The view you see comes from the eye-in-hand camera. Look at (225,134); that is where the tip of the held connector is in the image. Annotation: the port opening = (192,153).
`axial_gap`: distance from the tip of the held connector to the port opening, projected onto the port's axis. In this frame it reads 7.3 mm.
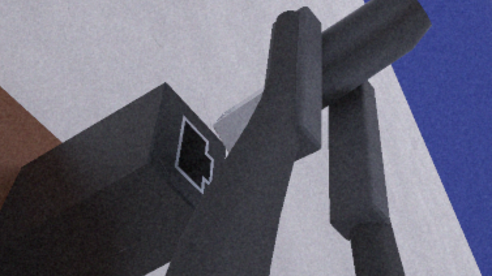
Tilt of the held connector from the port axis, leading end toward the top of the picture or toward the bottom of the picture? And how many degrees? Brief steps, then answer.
Leading end at (225,134)
30 mm back along its center line: (350,51)
If it were straight, that would be at (353,61)
The difference has a component of 10.9 px toward the top of the picture
At about 5.18 px/mm, that's 10.9 / 5.18 = 2.1 mm
Its back end leans asin(2.1 / 30) = 4° that way, so its leading end points toward the bottom of the picture
=> Down, 4 degrees

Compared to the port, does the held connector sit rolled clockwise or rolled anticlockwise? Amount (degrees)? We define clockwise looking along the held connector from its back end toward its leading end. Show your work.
Across its leading end, its midline runs from (213,115) to (236,153)
Matched to the port, that would run from (213,119) to (236,148)
So it's rolled about 29° clockwise
=> Clockwise, 29 degrees

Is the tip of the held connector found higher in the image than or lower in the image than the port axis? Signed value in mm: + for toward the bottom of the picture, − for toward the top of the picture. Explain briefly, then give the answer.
Leading end at (225,134), port at (192,153)
Gap along the axis ≈ 7.3 mm
Pushed straight in, it lands at (195,151)
Its miss has a component of 0.8 px toward the top of the picture
Scale that way ≈ 5.14 px/mm
Offset = 0.8 / 5.14 = 0.2 mm
=> -0.2

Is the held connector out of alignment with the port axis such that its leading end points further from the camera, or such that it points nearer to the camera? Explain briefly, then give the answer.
If it were straight, the held connector would be seen about 65° from end-on
It's seen about 77° from end-on
Its back end leans 77 - 65 = 12° further from the camera, so its leading end points nearer to the camera
=> Nearer

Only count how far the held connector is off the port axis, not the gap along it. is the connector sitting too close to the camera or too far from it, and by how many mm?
too far from the camera, 1.4 mm
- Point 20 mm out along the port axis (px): (276,106)
